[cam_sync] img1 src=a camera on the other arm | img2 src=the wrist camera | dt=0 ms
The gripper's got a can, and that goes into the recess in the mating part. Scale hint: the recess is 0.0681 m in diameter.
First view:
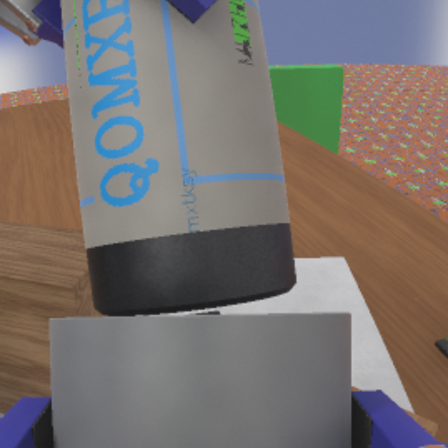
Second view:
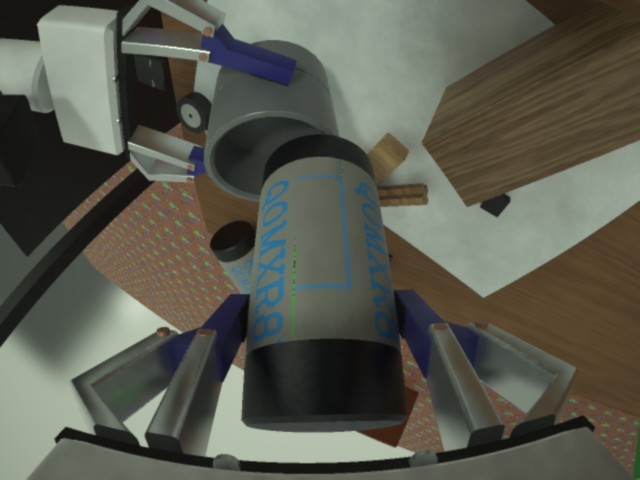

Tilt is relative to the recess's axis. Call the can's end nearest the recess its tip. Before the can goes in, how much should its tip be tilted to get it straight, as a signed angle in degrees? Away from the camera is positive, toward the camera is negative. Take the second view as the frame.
-8°
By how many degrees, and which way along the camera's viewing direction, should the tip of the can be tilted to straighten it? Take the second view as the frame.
8° toward the camera
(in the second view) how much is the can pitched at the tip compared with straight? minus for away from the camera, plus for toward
-8°
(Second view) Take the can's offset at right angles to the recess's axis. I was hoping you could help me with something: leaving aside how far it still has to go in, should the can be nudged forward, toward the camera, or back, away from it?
forward
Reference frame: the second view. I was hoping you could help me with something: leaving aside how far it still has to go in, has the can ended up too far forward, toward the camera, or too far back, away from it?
back
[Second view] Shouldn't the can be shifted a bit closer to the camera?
Yes
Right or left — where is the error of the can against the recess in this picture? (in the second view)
Right
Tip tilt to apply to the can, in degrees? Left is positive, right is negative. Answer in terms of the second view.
+4°
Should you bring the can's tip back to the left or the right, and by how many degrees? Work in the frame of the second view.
The left, 4°
